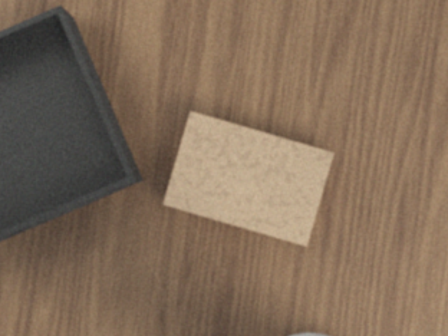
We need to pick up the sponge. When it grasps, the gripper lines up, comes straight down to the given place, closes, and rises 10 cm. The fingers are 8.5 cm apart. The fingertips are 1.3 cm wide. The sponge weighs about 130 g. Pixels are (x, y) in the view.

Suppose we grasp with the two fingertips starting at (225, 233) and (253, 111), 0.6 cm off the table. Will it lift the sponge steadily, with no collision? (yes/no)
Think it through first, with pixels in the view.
Way in: clear.
The fingers overlap it by 2.0 cm from their tips.
Width at the pads: 6.3 cm
Once gripped, the pads press on it head-on.
Weight: about 130 g
Center of mass: (248, 179), 0.8 cm horizontally from the middle of where it's gripped
The pads can hold that.
Answer: yes
